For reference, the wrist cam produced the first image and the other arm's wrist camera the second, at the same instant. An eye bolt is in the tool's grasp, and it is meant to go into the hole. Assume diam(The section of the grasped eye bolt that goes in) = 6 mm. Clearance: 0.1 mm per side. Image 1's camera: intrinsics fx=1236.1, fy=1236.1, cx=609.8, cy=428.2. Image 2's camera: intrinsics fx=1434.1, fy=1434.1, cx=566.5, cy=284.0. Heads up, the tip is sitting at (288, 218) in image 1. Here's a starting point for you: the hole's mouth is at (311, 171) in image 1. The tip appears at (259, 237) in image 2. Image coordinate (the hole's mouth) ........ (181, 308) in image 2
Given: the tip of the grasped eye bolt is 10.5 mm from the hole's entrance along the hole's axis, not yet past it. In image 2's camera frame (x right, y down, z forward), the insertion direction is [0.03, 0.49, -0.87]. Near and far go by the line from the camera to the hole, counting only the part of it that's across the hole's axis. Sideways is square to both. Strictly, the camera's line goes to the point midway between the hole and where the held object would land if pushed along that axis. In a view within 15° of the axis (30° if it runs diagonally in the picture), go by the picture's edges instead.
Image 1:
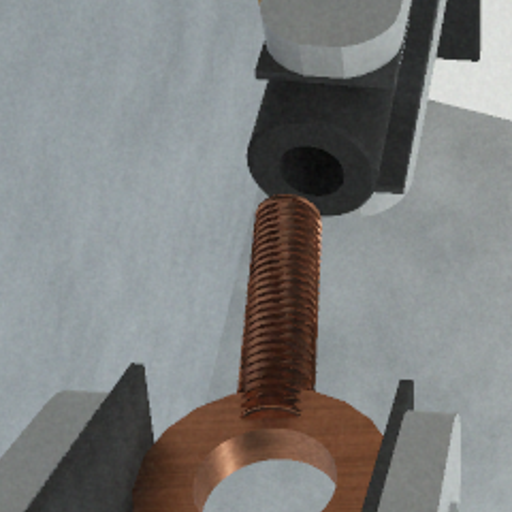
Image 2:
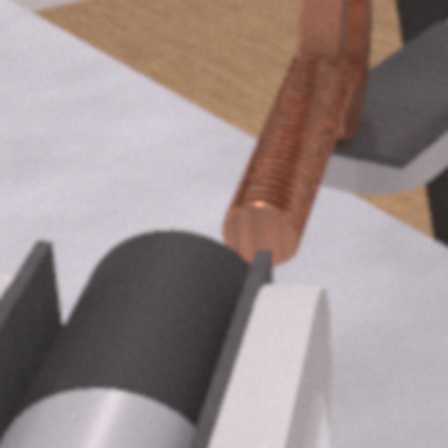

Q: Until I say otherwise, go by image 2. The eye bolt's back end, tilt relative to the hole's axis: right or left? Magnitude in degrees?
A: 1 deg right

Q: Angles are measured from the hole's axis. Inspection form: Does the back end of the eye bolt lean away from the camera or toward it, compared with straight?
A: The back end leans 9° toward the camera.

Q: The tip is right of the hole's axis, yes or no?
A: yes

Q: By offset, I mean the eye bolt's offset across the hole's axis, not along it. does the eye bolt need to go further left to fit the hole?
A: yes
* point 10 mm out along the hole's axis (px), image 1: (293, 243)
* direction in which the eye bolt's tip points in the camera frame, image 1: [-0.12, -0.75, 0.65]
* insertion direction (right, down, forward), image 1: [0.02, -0.79, 0.61]
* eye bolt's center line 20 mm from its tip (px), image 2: (311, 102)
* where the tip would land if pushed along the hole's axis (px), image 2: (235, 309)
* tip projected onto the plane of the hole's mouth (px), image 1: (308, 142)
